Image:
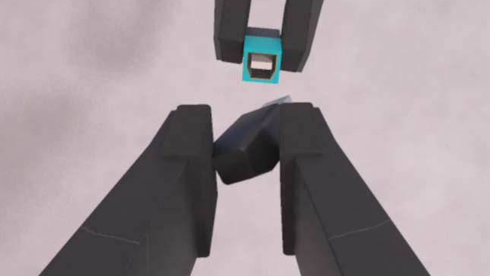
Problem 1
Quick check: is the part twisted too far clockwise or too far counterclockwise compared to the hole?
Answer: counterclockwise

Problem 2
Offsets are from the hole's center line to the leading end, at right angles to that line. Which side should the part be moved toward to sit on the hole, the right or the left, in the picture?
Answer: left

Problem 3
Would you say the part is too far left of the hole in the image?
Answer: No

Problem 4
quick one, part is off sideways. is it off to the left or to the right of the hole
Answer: to the right

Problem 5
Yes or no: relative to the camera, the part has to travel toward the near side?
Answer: Yes

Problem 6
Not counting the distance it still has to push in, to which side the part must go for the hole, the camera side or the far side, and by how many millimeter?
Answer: To the camera side, 5 mm.

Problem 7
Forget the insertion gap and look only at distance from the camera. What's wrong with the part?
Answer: Too far from the camera.

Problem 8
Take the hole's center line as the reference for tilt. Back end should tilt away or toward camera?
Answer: away

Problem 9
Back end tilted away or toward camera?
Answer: toward

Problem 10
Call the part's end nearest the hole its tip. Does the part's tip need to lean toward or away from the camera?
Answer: It needs to lean toward the camera.

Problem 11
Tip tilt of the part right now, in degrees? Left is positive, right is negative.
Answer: -20.2°

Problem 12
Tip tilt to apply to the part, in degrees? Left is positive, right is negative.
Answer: +20.2°
